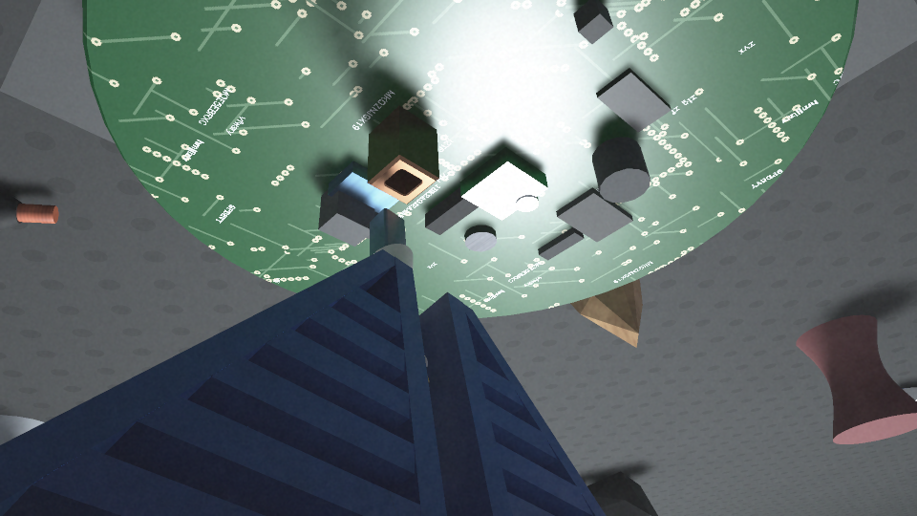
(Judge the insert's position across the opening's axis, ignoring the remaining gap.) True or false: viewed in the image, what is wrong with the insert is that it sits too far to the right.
False
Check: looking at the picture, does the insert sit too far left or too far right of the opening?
Too far left
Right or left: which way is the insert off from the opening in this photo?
It's off to the left.
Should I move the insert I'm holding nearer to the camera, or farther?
I should move it nearer.
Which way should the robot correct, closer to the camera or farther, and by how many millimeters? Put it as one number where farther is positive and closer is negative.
-2.7 mm
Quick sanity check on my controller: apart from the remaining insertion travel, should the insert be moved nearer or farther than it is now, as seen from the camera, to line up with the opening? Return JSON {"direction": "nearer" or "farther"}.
{"direction": "nearer"}
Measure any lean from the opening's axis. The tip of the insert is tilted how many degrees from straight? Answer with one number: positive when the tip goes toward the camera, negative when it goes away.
-14°
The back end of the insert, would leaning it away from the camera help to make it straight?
Yes
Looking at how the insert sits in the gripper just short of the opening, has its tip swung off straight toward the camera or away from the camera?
Its tip has swung 14° away from the camera.
